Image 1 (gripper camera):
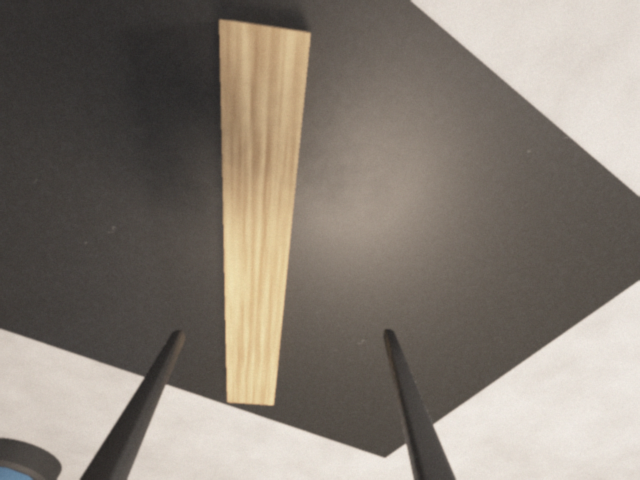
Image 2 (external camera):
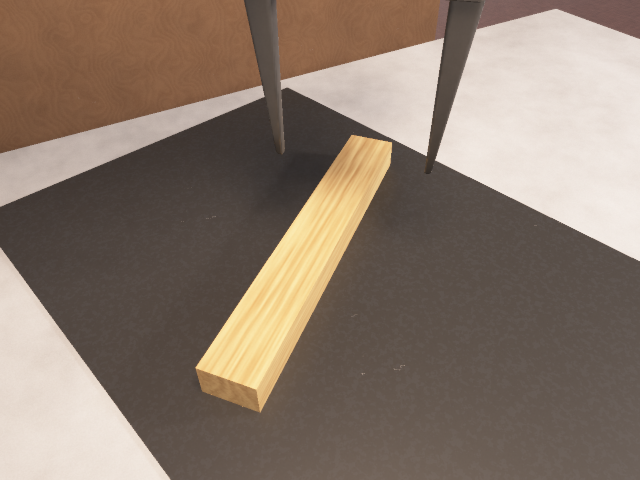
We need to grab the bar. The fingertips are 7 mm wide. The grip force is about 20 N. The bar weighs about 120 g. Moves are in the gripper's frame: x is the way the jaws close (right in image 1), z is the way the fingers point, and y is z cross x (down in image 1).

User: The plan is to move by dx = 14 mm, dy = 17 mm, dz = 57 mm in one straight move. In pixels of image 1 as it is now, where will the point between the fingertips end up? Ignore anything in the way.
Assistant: (315, 280)

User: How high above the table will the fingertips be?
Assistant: 16 mm

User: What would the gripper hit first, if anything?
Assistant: The bar

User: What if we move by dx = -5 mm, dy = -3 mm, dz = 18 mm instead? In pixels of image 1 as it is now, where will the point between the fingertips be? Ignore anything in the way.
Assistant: (276, 301)

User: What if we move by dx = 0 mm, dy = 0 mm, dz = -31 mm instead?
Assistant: (277, 399)
